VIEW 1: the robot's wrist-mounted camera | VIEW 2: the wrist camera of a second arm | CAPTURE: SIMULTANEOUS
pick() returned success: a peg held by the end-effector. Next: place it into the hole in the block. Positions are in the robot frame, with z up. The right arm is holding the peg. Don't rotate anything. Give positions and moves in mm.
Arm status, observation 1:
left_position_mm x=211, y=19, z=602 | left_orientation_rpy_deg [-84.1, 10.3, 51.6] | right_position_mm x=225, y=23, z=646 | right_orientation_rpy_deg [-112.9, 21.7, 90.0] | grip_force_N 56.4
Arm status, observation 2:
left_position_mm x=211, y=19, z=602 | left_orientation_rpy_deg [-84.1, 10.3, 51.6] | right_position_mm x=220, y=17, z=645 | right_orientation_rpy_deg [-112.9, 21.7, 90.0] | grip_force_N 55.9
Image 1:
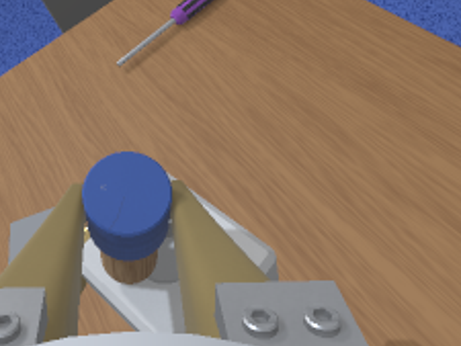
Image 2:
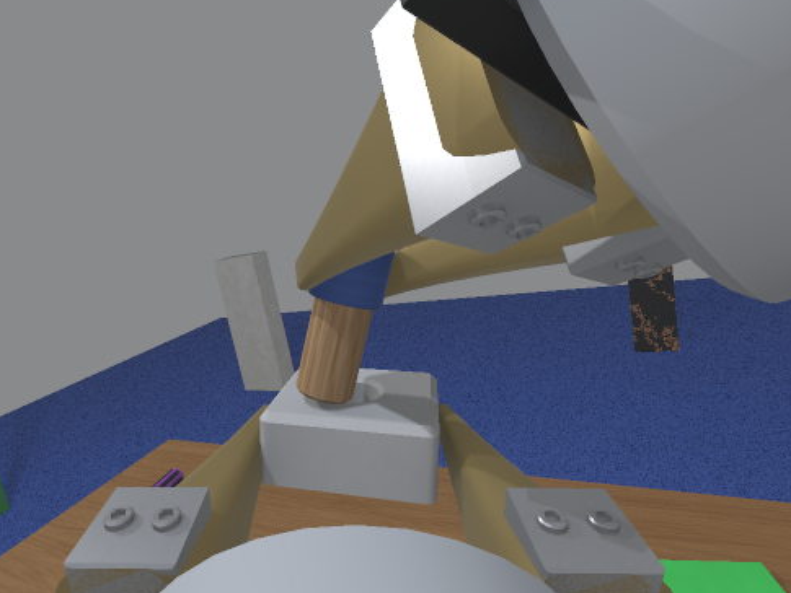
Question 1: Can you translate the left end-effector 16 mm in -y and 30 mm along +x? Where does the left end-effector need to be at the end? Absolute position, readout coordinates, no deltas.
x=241, y=3, z=602
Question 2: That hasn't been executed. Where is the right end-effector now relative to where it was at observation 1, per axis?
x=-5, y=-6, z=-1
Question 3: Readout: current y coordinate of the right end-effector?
17 mm
